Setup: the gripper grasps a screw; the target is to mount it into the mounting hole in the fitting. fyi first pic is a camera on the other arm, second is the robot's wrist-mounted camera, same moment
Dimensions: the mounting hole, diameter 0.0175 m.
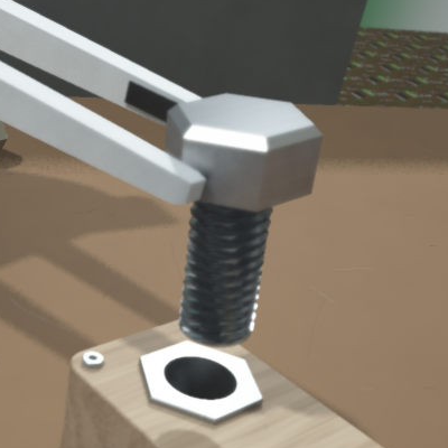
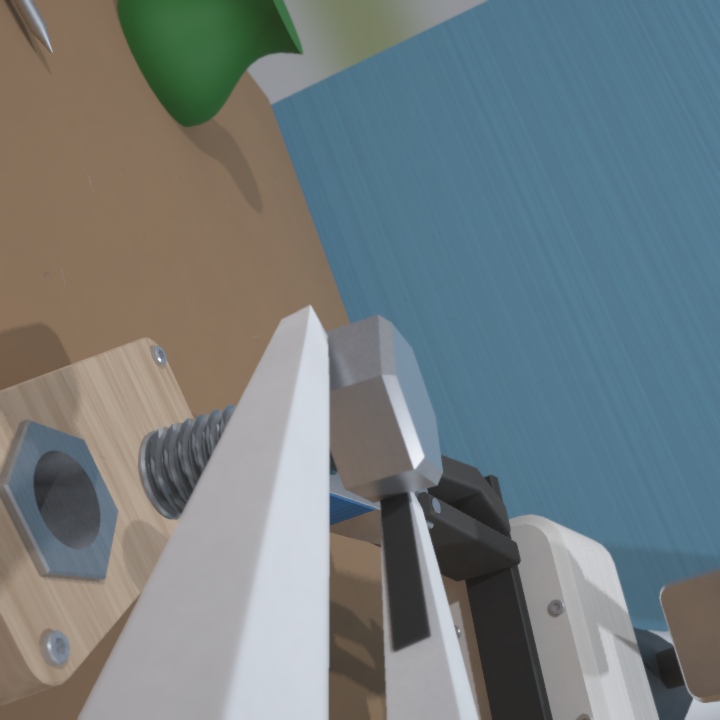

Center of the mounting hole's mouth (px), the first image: x=200, y=377
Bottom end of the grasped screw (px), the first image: x=215, y=329
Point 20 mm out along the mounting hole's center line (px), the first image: x=218, y=302
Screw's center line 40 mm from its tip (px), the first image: x=240, y=145
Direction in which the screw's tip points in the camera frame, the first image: [-0.03, 0.81, 0.59]
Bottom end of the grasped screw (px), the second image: x=162, y=475
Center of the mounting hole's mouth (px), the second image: x=68, y=499
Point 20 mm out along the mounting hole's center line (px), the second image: x=172, y=457
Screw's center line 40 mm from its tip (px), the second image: x=383, y=408
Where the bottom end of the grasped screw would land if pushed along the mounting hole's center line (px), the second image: x=83, y=507
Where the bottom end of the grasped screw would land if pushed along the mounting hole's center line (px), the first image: x=200, y=387
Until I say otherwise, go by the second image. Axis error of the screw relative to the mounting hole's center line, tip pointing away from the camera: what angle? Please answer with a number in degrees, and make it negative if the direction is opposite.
+2.8
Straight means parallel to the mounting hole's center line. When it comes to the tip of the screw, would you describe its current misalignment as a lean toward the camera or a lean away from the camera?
Away
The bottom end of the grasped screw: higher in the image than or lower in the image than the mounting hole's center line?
Lower
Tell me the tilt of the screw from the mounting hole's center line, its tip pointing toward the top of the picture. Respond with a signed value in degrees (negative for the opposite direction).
+4.6
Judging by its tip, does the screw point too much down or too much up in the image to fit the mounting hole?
up
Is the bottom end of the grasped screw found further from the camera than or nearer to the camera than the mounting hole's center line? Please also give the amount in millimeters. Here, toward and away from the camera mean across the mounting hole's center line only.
Further, 3.2 mm
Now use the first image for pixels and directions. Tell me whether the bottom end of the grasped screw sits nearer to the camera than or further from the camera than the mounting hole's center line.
Nearer
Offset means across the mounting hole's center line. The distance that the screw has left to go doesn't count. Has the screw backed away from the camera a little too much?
No
